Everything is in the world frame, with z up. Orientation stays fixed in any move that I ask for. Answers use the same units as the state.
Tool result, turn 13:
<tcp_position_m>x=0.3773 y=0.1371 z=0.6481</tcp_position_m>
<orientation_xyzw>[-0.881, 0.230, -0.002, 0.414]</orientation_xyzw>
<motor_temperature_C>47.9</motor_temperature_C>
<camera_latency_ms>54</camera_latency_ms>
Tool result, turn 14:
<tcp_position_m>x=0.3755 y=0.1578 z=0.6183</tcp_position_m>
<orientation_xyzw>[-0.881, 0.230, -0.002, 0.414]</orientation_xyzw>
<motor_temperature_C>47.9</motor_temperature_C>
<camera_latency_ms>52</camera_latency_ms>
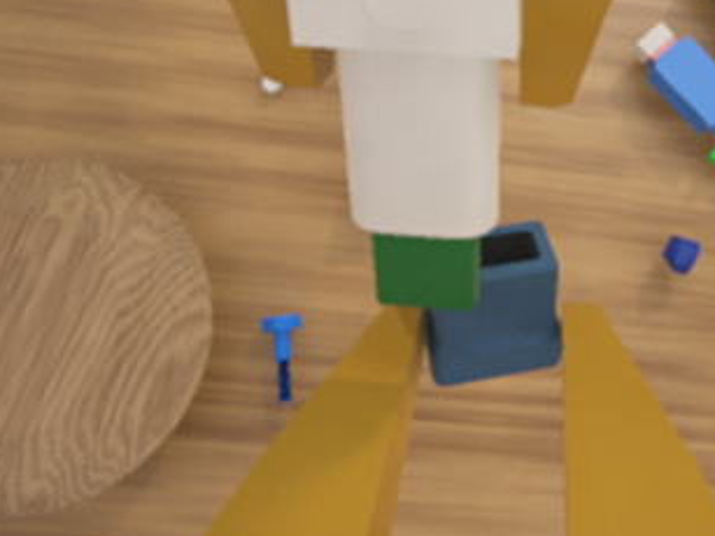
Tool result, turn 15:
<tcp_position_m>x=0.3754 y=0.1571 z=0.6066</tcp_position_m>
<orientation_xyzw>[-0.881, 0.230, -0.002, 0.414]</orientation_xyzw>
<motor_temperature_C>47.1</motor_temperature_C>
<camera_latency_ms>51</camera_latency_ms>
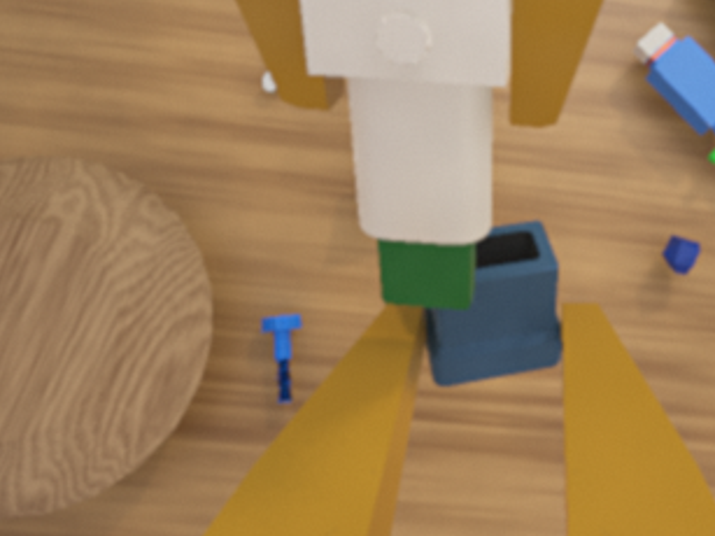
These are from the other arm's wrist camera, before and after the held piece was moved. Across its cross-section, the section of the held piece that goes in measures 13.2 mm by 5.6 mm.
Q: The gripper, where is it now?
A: x=0.3754 y=0.1571 z=0.6066

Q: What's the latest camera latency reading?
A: 51 ms

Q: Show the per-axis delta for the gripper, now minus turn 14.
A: x=-0.0001 y=-0.0007 z=-0.0117
